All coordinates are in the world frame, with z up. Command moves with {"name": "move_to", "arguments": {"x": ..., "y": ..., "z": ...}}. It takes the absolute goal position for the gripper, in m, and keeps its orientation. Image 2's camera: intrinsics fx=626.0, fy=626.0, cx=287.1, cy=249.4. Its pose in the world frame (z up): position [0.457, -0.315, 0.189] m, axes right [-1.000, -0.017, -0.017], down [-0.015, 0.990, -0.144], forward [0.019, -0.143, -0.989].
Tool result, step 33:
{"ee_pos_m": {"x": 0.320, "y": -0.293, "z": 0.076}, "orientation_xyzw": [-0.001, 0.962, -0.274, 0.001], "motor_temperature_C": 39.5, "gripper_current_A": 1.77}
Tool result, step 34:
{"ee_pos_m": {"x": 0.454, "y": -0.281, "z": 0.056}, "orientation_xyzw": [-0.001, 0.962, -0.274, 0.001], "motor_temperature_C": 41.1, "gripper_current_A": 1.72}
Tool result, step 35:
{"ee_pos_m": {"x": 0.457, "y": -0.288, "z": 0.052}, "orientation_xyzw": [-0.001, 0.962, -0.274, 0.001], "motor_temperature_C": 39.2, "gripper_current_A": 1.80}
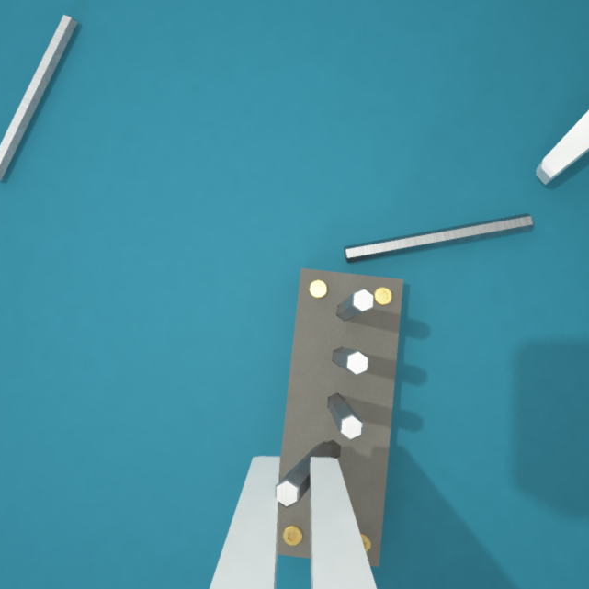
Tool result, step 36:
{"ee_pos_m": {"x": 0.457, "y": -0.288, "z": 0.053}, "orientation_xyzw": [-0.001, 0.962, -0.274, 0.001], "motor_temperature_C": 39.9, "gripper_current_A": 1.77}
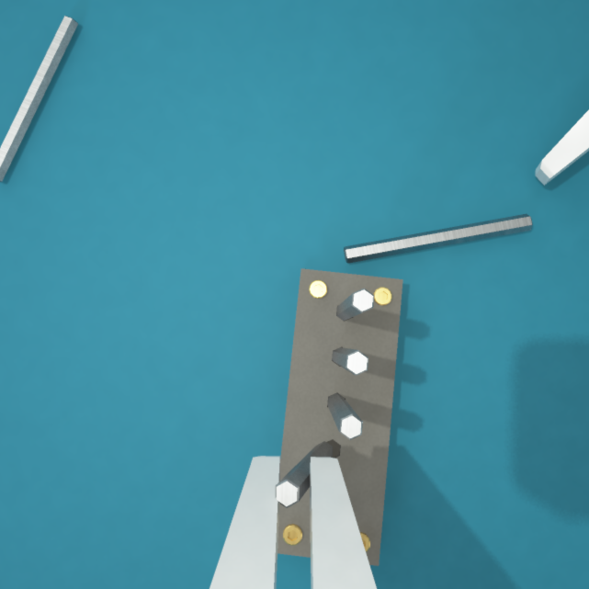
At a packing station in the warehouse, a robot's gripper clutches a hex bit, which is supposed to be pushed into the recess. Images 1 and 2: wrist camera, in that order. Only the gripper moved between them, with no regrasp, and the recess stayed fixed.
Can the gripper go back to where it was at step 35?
{"name": "move_to", "arguments": {"x": 0.457, "y": -0.288, "z": 0.052}}
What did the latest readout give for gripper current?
1.77 A
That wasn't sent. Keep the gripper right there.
{"name": "move_to", "arguments": {"x": 0.457, "y": -0.288, "z": 0.053}}
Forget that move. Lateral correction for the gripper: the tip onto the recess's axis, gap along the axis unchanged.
{"name": "move_to", "arguments": {"x": 0.455, "y": -0.288, "z": 0.053}}
